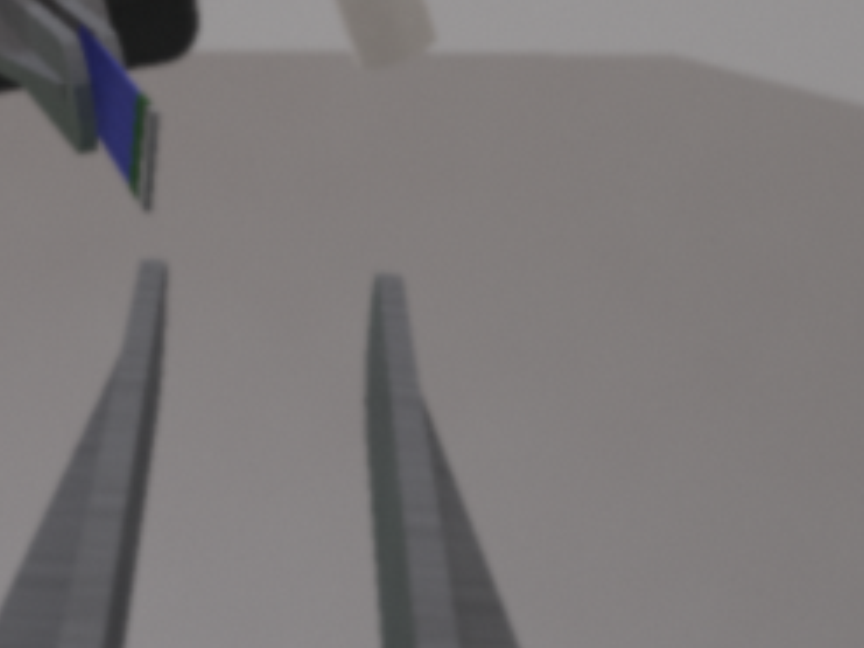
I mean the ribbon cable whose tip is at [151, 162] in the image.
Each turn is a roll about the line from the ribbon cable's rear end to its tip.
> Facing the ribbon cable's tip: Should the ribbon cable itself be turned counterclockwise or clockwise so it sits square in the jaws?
counterclockwise
